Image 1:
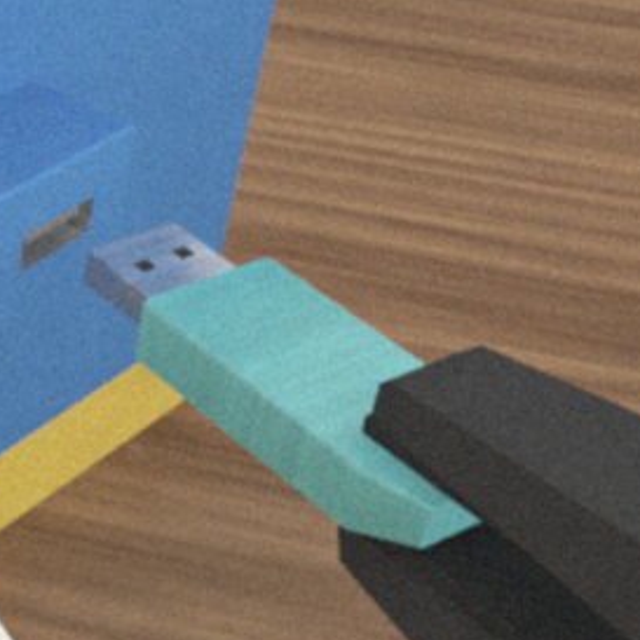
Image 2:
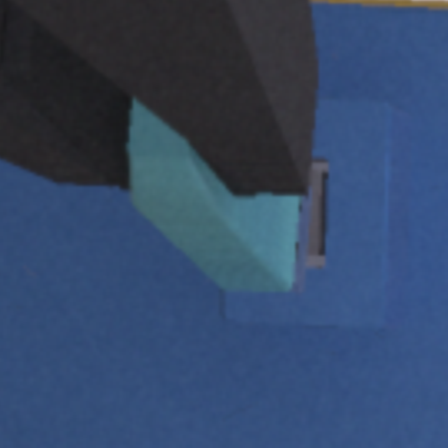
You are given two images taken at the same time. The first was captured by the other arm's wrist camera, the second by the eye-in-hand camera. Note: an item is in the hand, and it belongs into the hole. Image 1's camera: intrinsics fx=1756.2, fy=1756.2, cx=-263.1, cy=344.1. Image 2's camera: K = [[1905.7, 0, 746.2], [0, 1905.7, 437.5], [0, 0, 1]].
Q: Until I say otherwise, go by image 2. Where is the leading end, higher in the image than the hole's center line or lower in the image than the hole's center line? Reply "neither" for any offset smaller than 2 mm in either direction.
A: lower
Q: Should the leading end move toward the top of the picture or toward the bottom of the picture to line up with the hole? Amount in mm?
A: up, 3 mm
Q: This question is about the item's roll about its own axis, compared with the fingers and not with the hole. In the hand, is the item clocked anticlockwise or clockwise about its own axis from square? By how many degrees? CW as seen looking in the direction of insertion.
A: 0.0°
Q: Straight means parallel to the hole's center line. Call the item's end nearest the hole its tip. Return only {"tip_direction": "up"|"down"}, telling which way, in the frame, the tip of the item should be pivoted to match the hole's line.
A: {"tip_direction": "up"}
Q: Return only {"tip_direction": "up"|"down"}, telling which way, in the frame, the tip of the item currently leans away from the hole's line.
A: {"tip_direction": "down"}
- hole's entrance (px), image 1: (56, 233)
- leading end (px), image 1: (127, 251)
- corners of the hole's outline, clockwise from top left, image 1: (23, 235), (94, 195), (88, 232), (18, 272)
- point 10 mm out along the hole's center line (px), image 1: (129, 271)
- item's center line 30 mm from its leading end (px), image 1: (323, 397)
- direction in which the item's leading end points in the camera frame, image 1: [-0.49, -0.52, 0.70]
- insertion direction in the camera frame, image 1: [-0.68, -0.44, 0.58]
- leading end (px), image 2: (287, 239)
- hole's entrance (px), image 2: (304, 212)
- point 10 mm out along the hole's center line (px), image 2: (284, 208)
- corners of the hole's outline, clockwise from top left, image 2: (284, 155), (328, 157), (324, 268), (281, 266)
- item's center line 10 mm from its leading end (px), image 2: (267, 214)
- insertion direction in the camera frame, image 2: [-0.01, -0.08, 1.00]
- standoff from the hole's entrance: 7 mm
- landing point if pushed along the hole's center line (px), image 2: (303, 240)
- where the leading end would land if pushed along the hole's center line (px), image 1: (74, 224)
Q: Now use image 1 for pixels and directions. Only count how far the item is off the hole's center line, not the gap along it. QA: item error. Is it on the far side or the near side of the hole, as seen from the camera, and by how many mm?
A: Far side, 3 mm
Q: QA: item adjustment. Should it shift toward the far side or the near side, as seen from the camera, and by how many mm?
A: Near side, 3 mm
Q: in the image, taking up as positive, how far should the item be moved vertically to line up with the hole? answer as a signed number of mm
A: -2 mm
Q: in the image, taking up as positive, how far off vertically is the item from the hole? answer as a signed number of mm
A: +2 mm
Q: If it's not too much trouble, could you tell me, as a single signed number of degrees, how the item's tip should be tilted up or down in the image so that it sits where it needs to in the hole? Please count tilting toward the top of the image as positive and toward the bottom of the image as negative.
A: -7.9°
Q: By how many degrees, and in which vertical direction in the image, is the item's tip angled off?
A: 7.9° up
